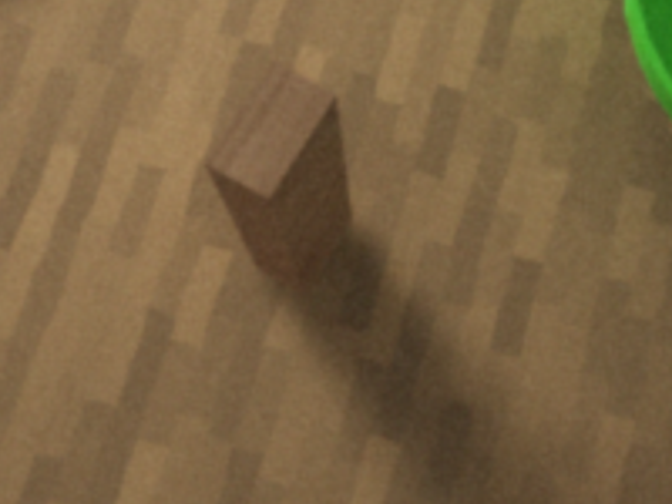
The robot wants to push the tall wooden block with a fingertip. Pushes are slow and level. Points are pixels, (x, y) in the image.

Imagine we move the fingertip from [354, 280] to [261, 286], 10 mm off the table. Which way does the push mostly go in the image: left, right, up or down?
left

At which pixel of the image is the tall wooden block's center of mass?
[291, 196]

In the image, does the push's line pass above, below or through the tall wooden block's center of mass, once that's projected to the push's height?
Below it

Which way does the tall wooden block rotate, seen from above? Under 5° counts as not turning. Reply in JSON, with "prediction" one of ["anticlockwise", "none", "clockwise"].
{"prediction": "clockwise"}
